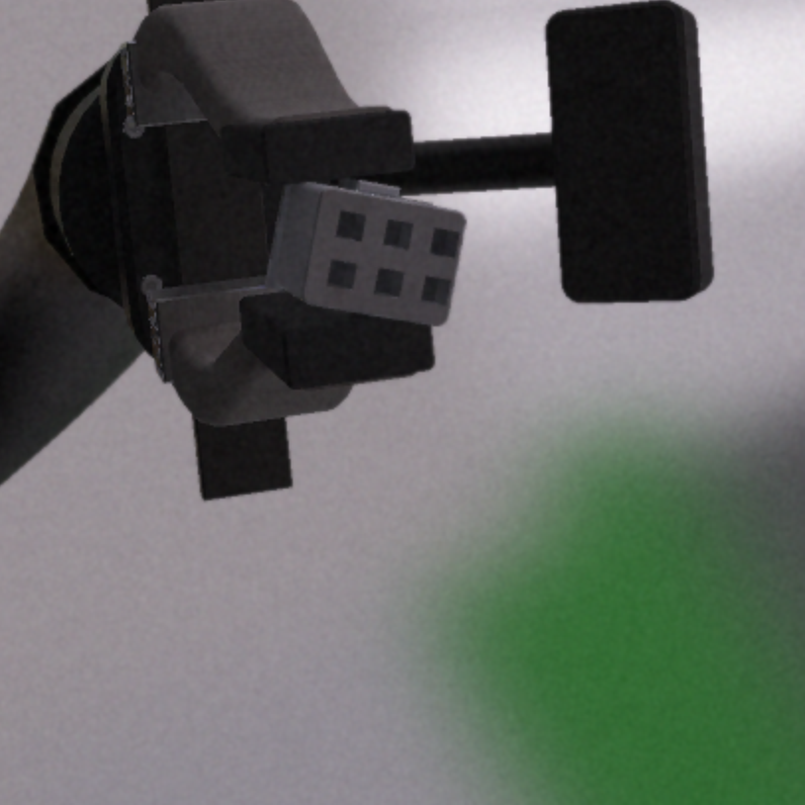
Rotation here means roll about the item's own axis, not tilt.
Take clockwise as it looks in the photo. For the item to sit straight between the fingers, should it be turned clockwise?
no
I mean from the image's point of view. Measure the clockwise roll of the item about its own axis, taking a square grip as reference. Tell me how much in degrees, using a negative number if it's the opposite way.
17
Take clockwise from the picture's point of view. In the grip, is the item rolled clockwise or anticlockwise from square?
clockwise
